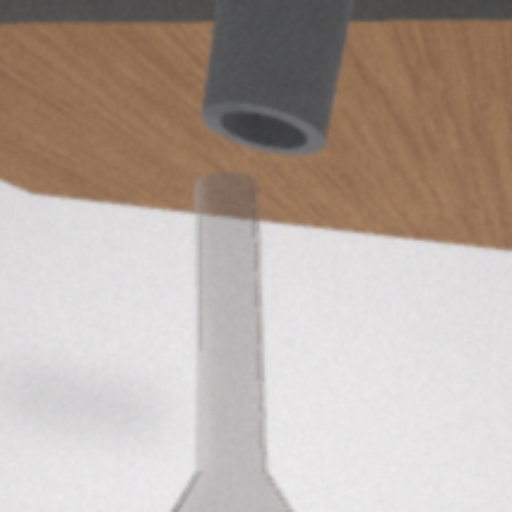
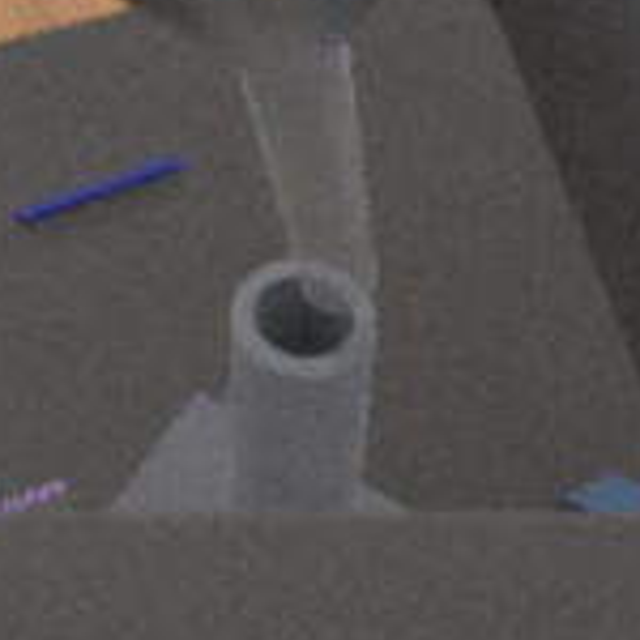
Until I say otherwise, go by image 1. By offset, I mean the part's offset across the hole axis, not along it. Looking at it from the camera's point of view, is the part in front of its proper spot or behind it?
front
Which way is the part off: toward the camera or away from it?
Toward the camera, 1.9 mm.
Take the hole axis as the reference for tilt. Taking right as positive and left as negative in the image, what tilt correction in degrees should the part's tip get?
10.9°
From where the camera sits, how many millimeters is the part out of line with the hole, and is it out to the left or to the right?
4.1 mm, to the left
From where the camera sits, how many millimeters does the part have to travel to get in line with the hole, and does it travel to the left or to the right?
4.1 mm, to the right
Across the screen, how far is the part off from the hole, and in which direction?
4.1 mm to the left
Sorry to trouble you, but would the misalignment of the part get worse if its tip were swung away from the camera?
Yes
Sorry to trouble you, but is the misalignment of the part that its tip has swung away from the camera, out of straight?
Yes
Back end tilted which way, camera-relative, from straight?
Toward the camera.
